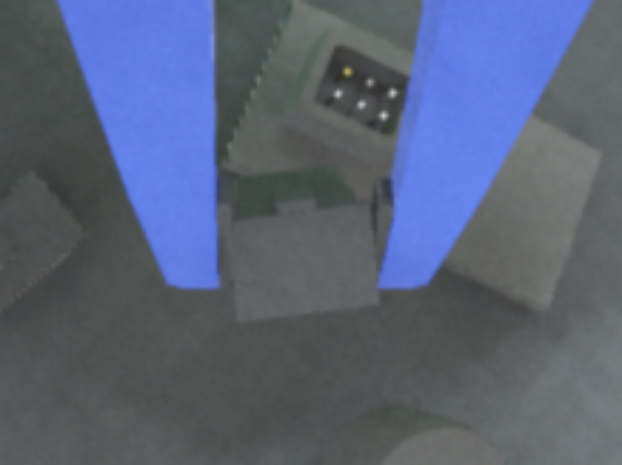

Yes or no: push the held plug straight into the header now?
No. Tilt the held plug's tail end 8.7 degrees right and 19.6 degrees up in the image, pivoting on its tip. Turn it 32.0 degrees clockwise, as seen from its tail end. Move the held plug 0.0185 m right and 0.0229 m up in the image. Then slide it straight in.
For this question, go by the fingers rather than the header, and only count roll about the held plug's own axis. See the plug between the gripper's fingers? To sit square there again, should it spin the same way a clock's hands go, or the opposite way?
It should spin the same way as a clock's hands, by 7.8°.
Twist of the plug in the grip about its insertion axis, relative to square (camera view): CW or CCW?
CCW
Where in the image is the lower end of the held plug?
x=291, y=211
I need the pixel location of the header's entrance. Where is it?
x=364, y=89
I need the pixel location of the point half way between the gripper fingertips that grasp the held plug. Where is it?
x=297, y=275
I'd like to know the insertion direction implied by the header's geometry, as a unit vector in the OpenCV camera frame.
[-0.16, -0.03, 0.99]
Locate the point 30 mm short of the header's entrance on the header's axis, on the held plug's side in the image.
x=428, y=44
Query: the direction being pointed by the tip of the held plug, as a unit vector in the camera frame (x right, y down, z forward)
[0.00, -0.36, 0.93]
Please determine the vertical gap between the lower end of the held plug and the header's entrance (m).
0.0279 m
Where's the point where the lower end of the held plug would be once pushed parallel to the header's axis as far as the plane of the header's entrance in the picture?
x=252, y=227
